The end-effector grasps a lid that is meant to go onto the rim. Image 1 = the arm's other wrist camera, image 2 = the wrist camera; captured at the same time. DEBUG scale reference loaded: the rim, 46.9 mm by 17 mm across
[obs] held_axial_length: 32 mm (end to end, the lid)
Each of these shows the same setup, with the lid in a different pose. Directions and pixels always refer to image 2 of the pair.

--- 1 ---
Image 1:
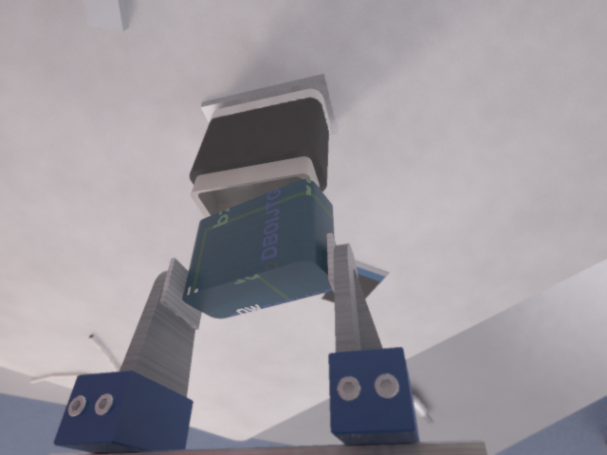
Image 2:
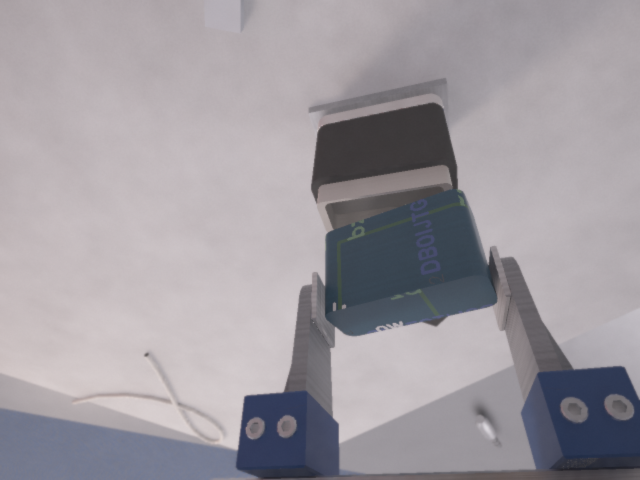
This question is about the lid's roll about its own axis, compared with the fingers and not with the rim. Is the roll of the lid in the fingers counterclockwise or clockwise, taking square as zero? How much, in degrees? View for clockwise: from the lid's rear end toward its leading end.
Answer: 14° counterclockwise
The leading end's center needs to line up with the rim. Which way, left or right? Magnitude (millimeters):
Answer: 3.8 mm left
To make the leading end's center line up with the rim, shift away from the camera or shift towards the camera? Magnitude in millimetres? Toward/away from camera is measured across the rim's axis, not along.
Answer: 3.5 mm towards
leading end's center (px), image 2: (396, 227)
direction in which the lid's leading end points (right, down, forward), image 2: [0.01, -0.80, 0.61]

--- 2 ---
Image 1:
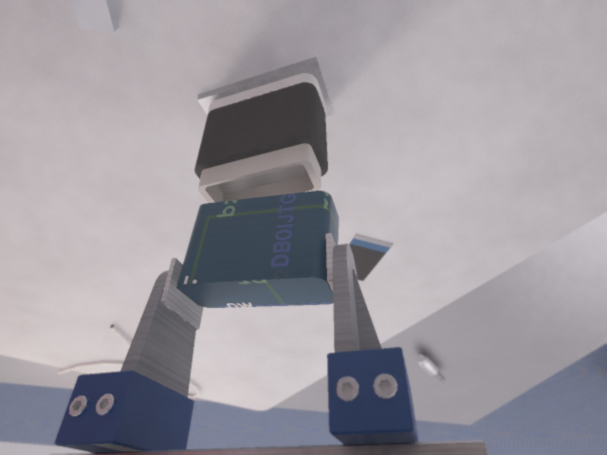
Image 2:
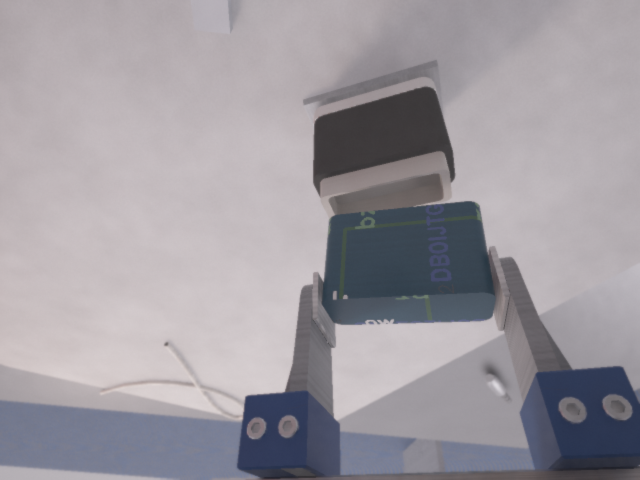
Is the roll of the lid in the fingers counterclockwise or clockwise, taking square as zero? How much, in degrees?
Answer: 0°
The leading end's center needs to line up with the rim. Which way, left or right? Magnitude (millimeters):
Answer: 4.7 mm left
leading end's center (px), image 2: (402, 225)
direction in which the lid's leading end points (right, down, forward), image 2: [0.08, -0.83, 0.55]

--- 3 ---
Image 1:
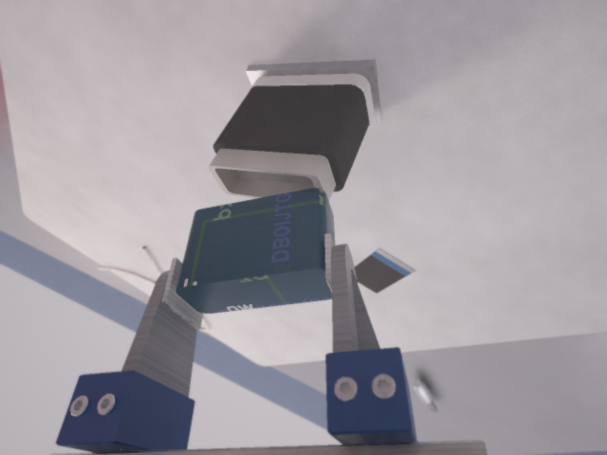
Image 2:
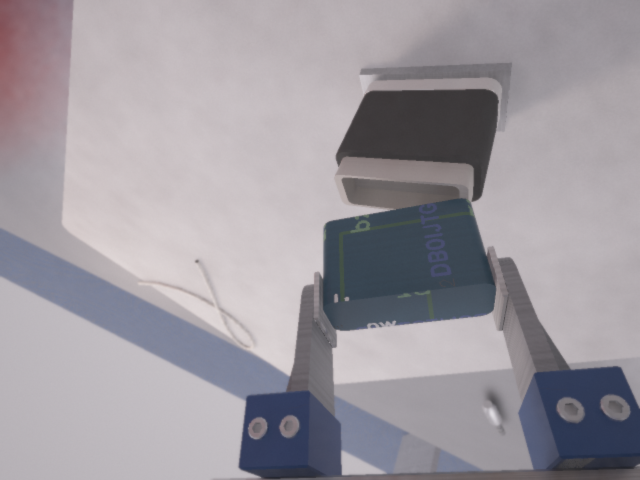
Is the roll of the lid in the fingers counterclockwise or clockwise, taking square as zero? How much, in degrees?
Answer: 0°
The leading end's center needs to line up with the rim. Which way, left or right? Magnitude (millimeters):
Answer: 2.9 mm left
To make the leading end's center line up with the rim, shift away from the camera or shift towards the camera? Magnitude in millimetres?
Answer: 5.7 mm towards
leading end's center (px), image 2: (396, 227)
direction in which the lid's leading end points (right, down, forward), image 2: [0.01, -0.80, 0.61]

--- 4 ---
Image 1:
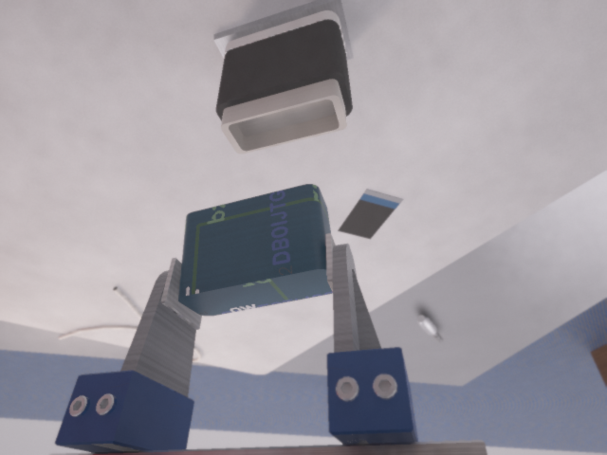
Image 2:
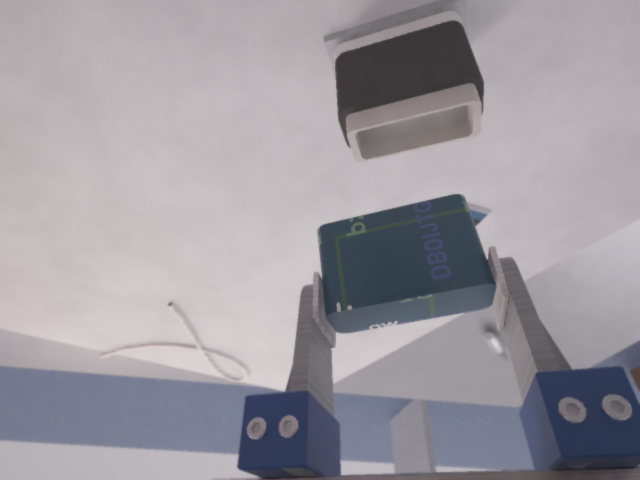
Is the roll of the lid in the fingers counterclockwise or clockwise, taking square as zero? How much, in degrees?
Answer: 0°
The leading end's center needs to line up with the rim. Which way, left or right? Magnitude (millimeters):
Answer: 13.0 mm right
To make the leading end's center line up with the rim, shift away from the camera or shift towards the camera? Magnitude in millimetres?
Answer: 9.8 mm towards
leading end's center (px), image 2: (391, 225)
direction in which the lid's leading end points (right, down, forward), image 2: [-0.09, -0.84, 0.53]
